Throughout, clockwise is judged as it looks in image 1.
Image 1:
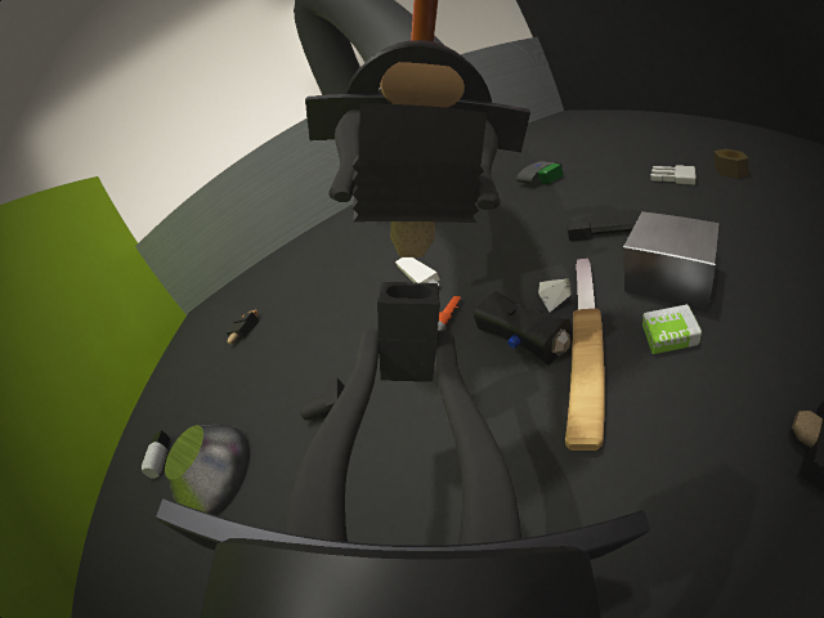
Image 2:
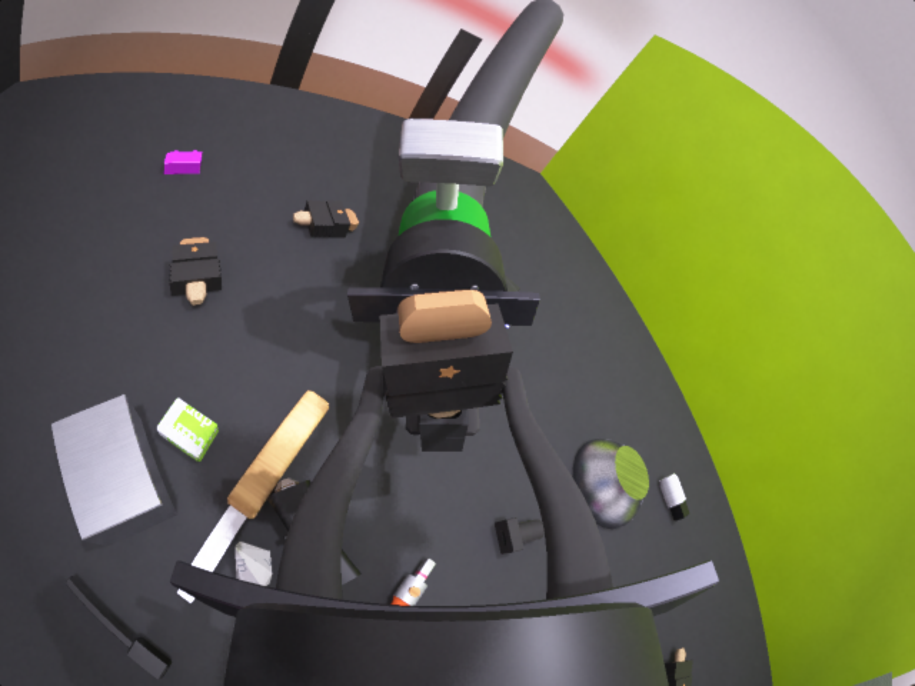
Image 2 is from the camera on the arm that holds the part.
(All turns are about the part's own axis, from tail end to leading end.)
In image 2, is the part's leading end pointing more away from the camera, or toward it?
Away

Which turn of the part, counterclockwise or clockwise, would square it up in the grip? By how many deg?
Clockwise, 8.3°
